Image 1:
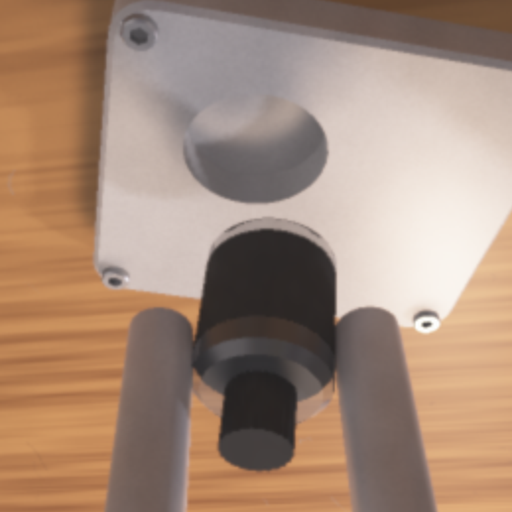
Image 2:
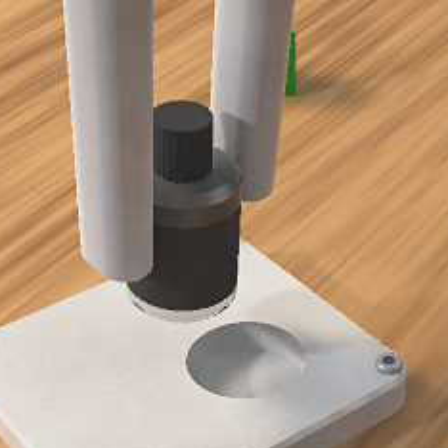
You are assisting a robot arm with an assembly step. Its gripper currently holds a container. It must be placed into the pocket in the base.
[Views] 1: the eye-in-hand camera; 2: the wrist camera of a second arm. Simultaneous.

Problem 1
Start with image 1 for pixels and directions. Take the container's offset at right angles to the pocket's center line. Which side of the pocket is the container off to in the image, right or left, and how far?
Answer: Right, 4 mm
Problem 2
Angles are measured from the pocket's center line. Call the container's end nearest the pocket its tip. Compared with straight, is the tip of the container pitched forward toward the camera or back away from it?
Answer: The tip is pitched back away from the camera.
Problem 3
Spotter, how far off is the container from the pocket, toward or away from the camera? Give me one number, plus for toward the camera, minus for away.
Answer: -16 mm
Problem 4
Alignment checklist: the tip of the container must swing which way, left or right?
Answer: left
